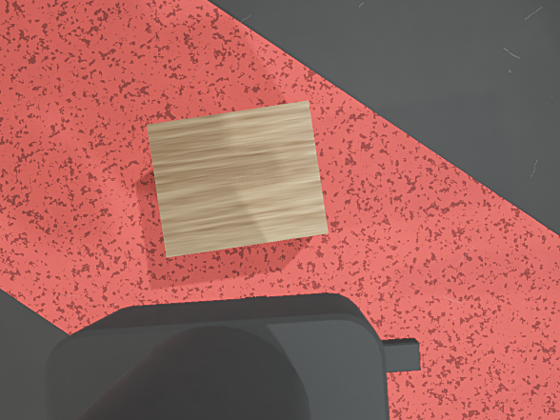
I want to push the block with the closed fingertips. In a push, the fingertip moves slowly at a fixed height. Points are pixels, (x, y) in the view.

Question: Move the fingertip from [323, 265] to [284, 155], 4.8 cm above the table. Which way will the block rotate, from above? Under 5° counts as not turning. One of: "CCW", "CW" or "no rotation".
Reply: CCW
